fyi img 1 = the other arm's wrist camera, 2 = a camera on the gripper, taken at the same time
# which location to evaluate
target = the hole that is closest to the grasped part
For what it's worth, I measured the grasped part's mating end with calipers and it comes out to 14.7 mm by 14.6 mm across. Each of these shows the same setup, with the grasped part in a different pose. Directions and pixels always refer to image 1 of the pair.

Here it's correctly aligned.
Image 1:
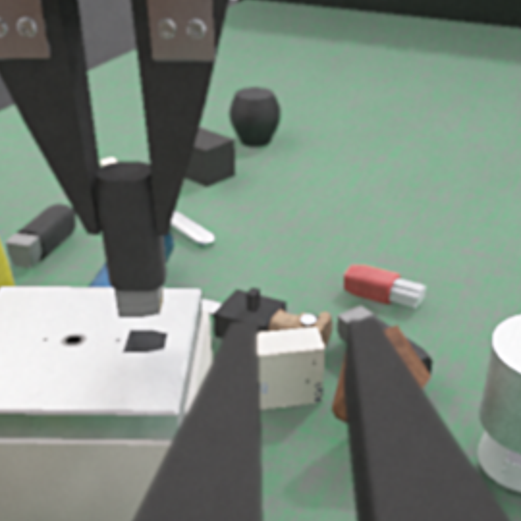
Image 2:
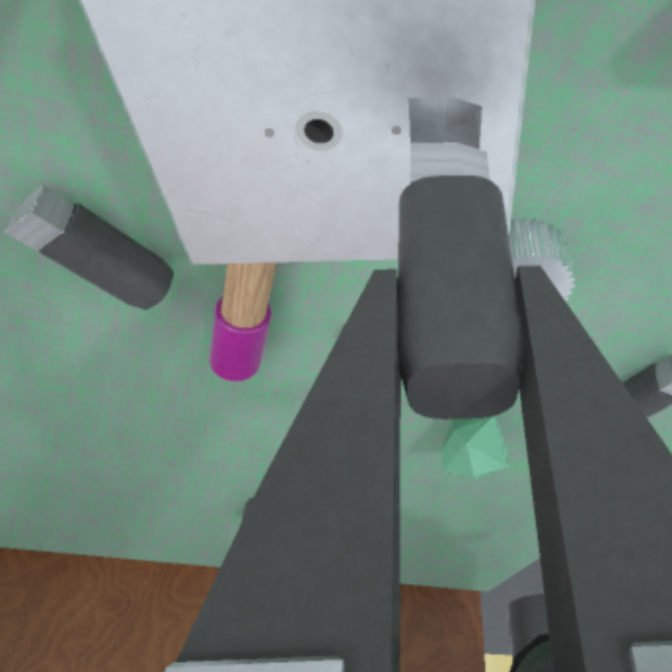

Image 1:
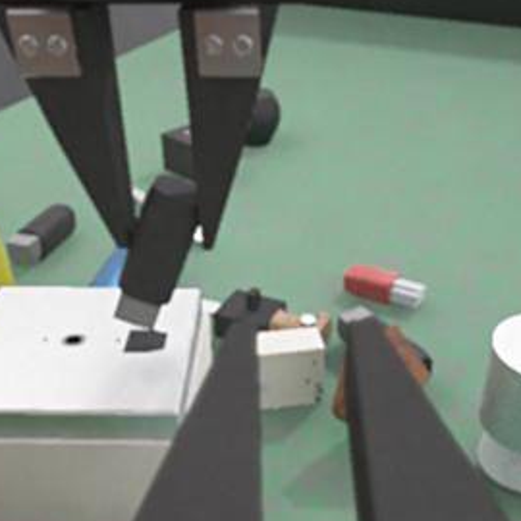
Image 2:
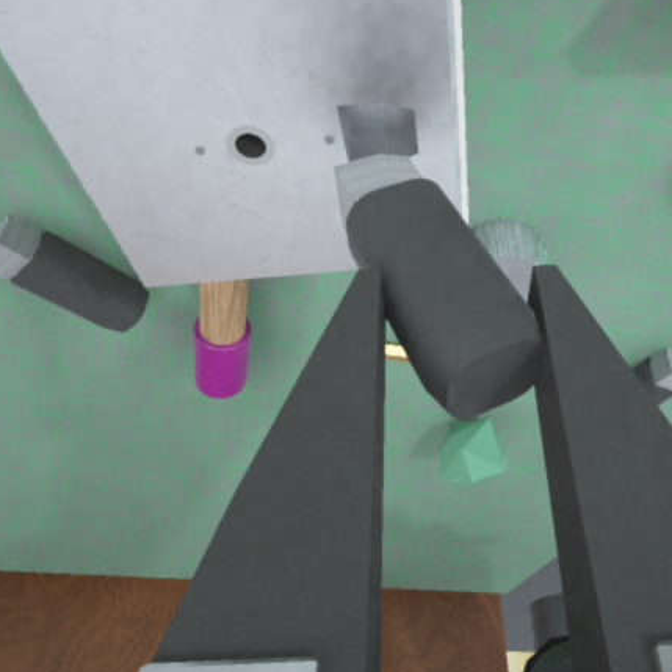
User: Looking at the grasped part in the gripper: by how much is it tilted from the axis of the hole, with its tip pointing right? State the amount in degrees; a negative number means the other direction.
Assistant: -21
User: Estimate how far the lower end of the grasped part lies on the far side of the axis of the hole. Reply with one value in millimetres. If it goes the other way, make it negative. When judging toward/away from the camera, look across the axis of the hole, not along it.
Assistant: -2
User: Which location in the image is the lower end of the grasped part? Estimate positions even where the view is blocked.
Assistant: (136,314)
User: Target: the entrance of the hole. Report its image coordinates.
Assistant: (146,340)

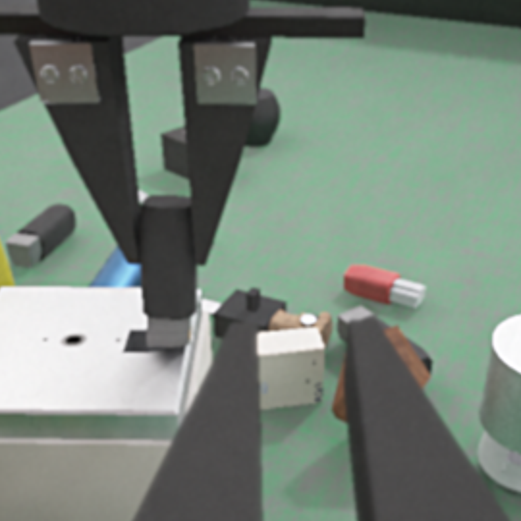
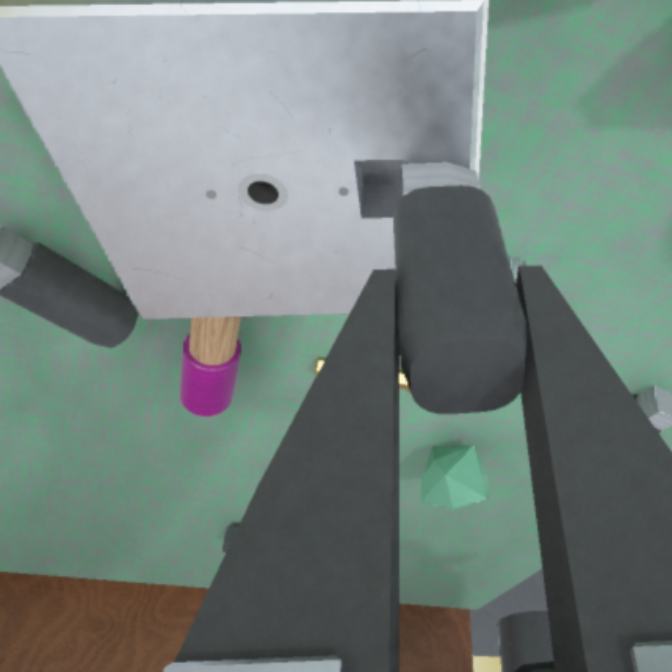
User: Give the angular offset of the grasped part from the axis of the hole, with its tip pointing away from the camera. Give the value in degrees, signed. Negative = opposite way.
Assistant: -9
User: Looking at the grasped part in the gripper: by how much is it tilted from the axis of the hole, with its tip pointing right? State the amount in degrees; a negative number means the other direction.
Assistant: -5
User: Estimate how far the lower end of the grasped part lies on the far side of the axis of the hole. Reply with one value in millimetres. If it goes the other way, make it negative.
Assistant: -2
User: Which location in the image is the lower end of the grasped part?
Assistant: (170,338)
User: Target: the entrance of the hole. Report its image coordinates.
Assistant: (146,340)

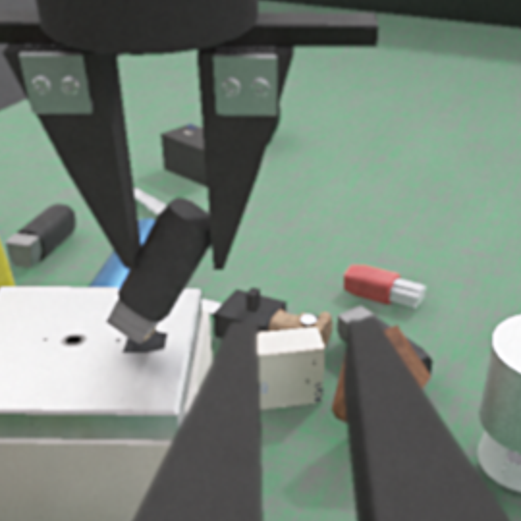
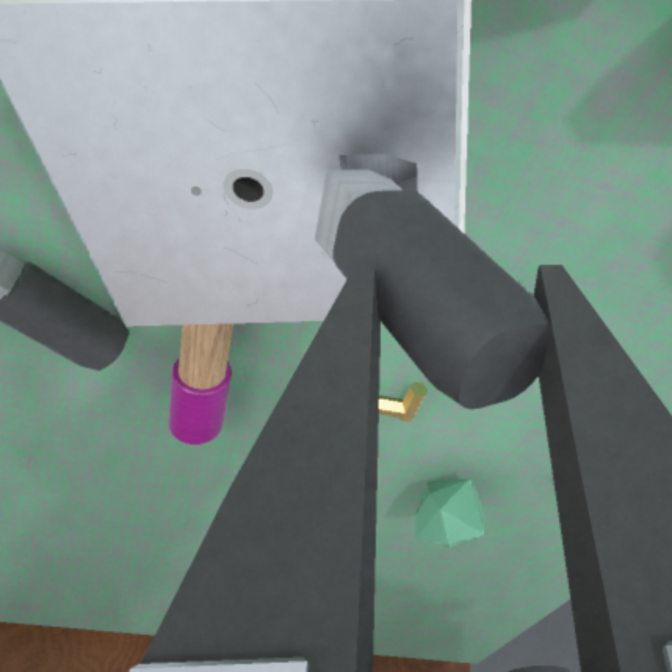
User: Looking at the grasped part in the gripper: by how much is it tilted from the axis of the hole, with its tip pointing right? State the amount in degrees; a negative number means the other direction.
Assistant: -30
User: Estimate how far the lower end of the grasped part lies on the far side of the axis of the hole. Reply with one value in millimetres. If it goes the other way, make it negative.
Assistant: +1
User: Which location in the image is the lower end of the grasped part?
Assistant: (130,327)
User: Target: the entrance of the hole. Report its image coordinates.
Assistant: (146,340)
